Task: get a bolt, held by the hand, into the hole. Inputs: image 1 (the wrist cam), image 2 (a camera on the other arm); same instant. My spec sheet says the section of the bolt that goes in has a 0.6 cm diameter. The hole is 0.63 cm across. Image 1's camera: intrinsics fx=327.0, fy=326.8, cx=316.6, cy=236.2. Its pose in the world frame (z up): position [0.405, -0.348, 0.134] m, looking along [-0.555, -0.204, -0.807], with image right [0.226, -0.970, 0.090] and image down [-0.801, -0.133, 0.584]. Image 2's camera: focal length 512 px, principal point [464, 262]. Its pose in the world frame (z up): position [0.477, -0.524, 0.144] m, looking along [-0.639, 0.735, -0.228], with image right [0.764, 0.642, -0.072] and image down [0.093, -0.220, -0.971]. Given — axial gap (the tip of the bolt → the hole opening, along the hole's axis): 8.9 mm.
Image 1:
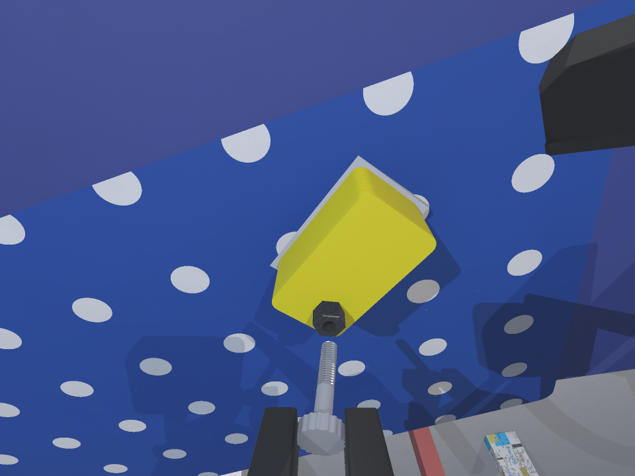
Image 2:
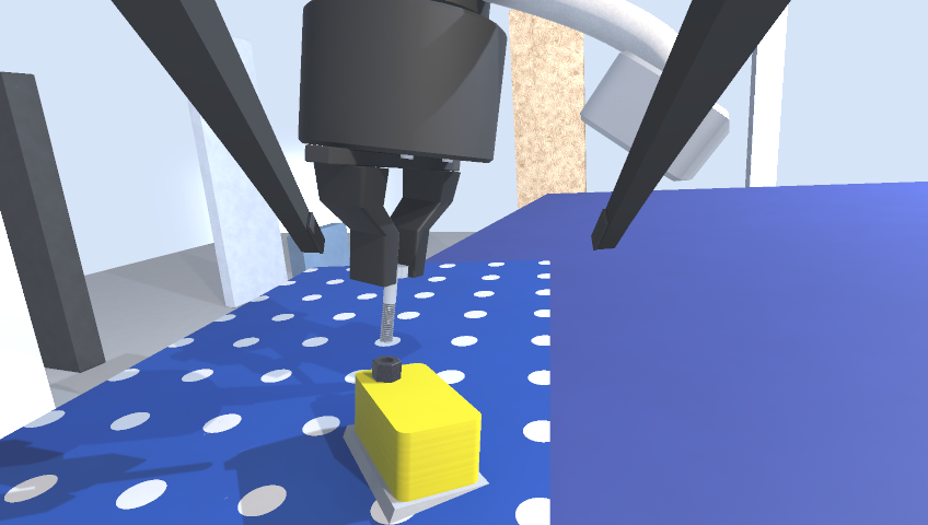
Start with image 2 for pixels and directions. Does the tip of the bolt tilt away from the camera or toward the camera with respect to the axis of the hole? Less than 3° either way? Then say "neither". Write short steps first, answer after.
Tip at [386, 341]
20 mm back along its center line: [389, 298]
If it were straight, that would be at [386, 298]
The difference has a component of 0.8 px away from the camera
At about 0.54 px/mm, that's 0.8 / 0.54 = 1.5 mm
Its tail end leans asin(1.5 / 20) = 4° that way, so its tip points toward the camera
Answer: Toward

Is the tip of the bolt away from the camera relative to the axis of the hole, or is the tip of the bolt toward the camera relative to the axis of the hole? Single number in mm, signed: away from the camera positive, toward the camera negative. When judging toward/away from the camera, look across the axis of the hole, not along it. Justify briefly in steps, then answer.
Image 2: tip at [386, 341], hole at [386, 360]
Image 1: tip at [329, 345], hole at [329, 326]
Let g be the gap along the axis, d the offset away from image 2's camera, and s the offset to the right in image 2
s ≈ -0.5 mm
In image 2 it looks 8.5 mm out along the axis: 0.93 g + 0.35 d = 8.5
In image 1 it looks 0.0 mm across the axis (right is positive): -0.84 d - 0.55 s = 0.0
Solving: g = 9.0 mm, d = 0.3 mm
Answer: 0.3
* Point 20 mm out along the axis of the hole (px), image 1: [330, 370]
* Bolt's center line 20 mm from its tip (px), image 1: [324, 394]
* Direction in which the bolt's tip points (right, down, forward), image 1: [0.11, -0.51, 0.85]
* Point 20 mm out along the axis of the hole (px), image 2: [387, 317]
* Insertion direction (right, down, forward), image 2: [-0.04, 0.98, 0.17]
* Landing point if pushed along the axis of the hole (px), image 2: [385, 359]
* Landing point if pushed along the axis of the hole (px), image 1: [329, 327]

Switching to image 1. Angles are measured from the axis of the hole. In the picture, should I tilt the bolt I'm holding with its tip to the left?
Yes
